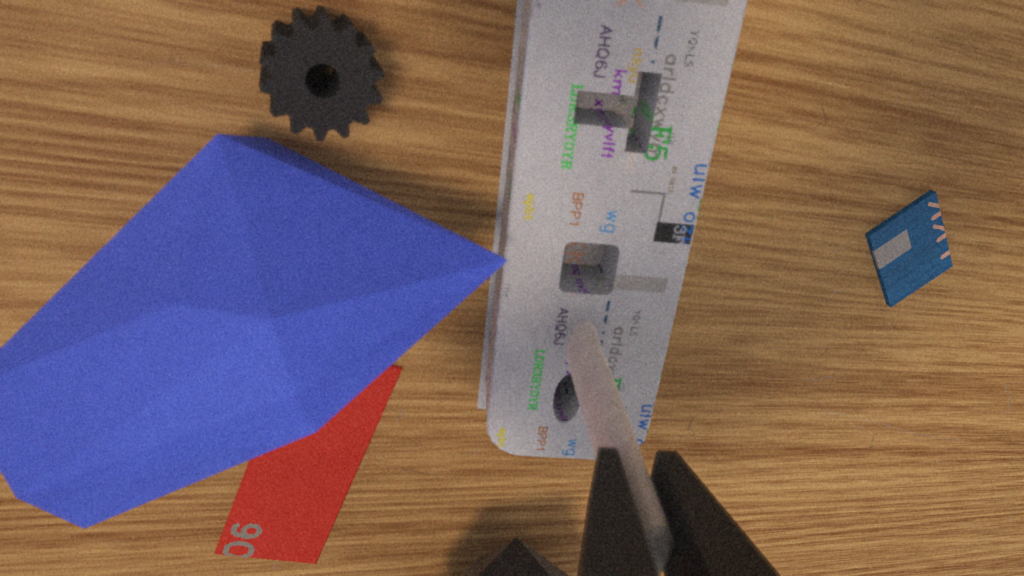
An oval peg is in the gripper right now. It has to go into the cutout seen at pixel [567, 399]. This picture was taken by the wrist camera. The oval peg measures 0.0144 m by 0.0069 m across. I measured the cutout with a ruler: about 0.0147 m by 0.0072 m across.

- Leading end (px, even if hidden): (580, 343)
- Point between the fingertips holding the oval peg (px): (630, 472)
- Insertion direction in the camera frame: [-0.04, -0.44, 0.90]
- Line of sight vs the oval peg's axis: 36°
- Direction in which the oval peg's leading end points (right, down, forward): [-0.10, -0.50, 0.86]
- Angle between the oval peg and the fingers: 5°
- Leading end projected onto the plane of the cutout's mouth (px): (578, 335)
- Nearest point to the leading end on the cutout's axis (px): (569, 408)

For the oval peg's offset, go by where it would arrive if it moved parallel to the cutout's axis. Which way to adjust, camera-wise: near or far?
Far.

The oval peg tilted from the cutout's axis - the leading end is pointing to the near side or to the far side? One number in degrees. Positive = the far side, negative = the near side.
-4

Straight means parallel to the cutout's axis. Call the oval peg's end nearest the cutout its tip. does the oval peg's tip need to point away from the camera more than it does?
yes

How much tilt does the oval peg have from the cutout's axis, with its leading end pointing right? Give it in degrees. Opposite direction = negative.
-2

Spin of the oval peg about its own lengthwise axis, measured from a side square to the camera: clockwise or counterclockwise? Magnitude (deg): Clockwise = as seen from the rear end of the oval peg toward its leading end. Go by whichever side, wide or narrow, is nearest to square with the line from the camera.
Clockwise, 24°
